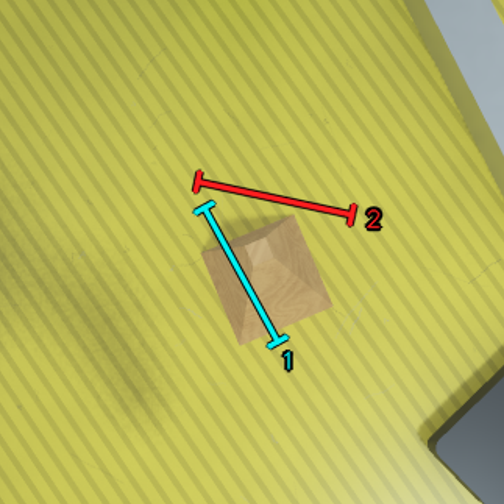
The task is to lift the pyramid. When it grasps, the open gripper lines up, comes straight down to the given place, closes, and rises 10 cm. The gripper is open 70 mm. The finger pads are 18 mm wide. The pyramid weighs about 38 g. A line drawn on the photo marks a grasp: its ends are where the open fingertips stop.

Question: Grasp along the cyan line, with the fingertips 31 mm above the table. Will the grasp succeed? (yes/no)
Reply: yes
